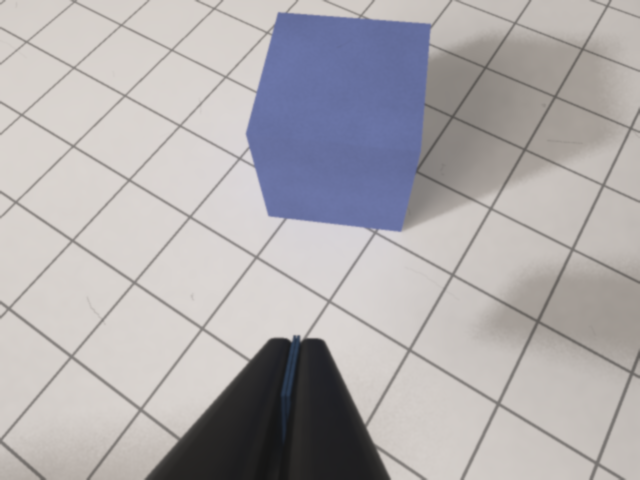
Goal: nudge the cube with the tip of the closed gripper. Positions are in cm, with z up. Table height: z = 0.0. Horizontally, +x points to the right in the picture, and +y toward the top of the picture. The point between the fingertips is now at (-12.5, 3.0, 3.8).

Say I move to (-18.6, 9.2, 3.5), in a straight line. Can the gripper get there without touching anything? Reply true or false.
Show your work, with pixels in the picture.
Path of the gripper's tip: (297, 368) to (93, 155)
Height above the table: 3.8 cm to 3.5 cm
Nothing is in the way.
Answer: true
